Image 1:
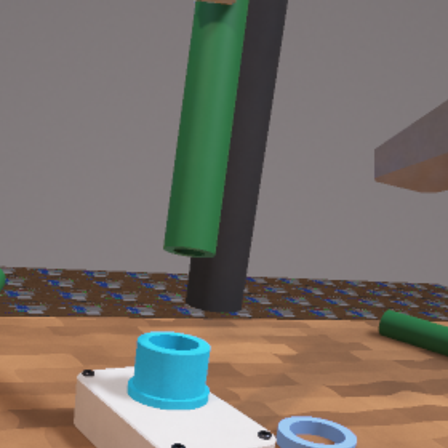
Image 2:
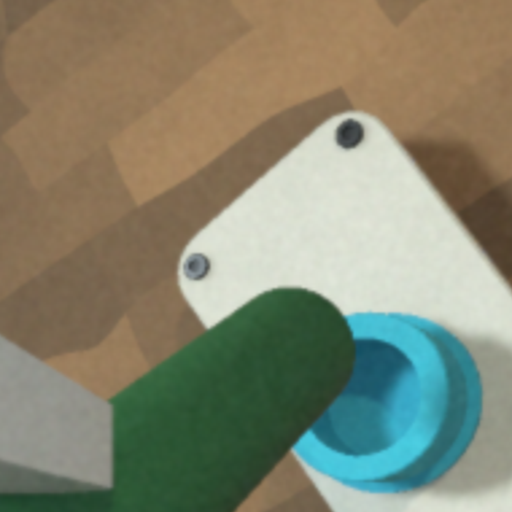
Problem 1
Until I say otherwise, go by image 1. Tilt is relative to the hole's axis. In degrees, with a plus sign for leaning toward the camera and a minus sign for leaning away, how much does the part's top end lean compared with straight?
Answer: -19°

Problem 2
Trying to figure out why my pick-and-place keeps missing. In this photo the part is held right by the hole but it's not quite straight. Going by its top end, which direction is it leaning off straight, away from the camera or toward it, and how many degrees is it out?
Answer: Away from the camera, 19°

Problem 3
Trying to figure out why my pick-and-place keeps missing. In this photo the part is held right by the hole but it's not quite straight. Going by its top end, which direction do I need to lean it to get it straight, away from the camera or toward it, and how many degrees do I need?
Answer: Toward the camera, 19°

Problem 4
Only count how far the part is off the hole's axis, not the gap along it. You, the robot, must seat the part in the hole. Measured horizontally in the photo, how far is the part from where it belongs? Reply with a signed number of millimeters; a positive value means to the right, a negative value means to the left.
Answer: +1.5 mm

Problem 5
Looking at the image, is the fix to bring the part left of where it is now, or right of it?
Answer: The fix is to bring it left.

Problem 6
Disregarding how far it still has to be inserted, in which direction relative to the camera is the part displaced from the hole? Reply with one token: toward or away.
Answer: toward

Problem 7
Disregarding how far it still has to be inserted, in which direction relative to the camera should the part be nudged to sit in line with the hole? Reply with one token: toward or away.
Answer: away

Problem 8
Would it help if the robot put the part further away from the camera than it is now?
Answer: Yes
